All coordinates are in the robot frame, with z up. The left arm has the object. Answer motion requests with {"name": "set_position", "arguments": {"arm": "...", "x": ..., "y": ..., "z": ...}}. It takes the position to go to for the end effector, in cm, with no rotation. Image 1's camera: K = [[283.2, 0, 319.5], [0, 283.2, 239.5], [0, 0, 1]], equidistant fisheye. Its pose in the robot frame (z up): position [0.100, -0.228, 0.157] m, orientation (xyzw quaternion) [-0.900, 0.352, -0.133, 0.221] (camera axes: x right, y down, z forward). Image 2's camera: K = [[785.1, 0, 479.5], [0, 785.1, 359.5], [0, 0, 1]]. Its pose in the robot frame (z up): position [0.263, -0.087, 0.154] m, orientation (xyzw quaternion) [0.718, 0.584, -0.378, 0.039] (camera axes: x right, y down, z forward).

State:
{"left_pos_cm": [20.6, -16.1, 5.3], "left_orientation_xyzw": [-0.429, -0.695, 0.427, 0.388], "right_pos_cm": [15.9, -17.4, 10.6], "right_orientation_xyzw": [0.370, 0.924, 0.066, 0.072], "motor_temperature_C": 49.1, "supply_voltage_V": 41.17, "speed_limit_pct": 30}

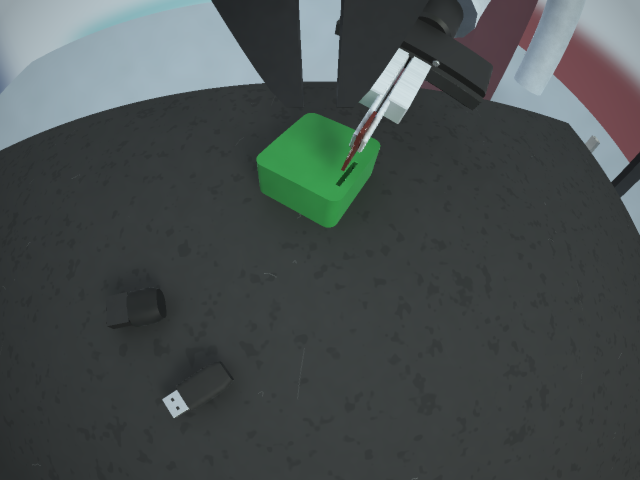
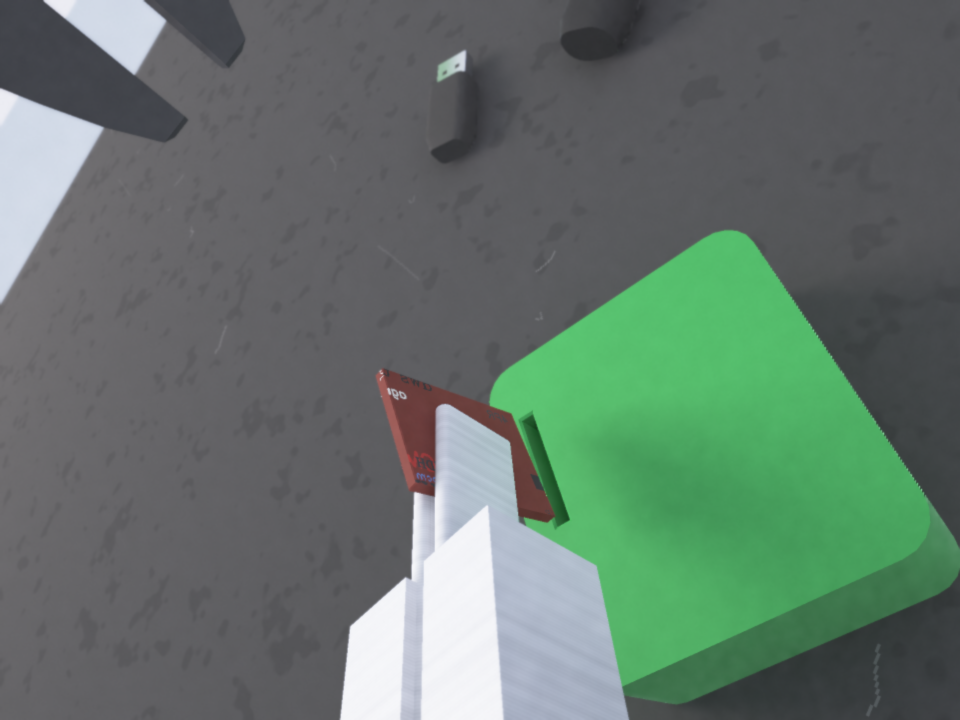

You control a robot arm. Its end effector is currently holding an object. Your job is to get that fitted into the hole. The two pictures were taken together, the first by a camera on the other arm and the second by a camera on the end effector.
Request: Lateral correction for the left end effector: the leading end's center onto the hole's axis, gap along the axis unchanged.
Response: {"name": "set_position", "arguments": {"arm": "left", "x": 20.3, "y": -16.3, "z": 5.3}}

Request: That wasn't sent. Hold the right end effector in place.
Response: {"name": "set_position", "arguments": {"arm": "right", "x": 15.9, "y": -17.4, "z": 10.6}}

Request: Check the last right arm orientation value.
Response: [0.370, 0.924, 0.066, 0.072]
